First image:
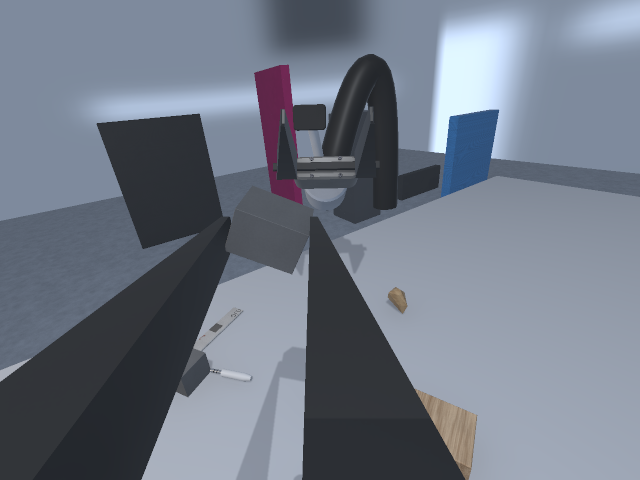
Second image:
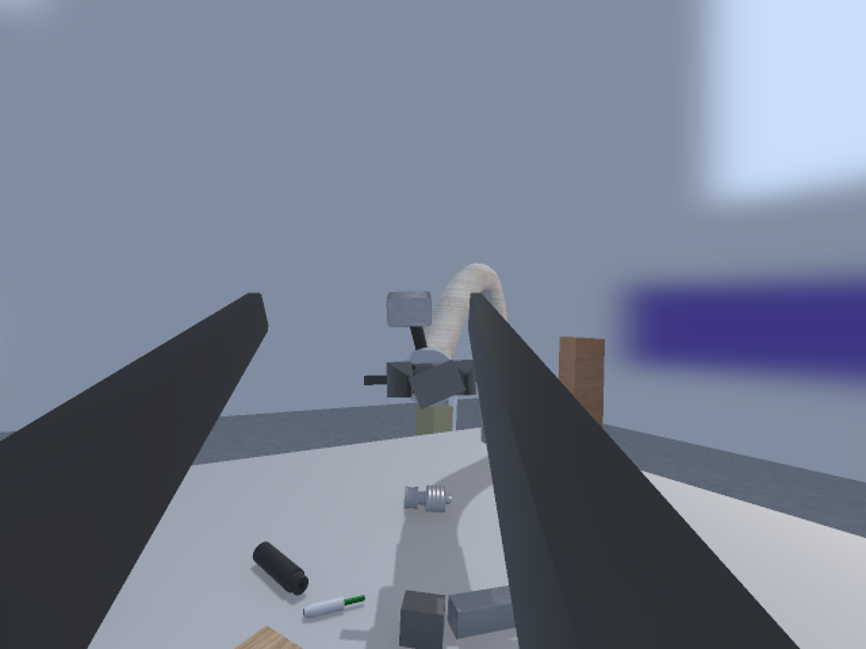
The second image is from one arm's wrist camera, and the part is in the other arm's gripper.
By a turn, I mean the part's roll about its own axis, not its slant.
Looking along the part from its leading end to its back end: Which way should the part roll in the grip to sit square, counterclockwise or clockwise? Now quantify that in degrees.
Clockwise, 21°

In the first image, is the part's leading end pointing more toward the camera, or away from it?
Away
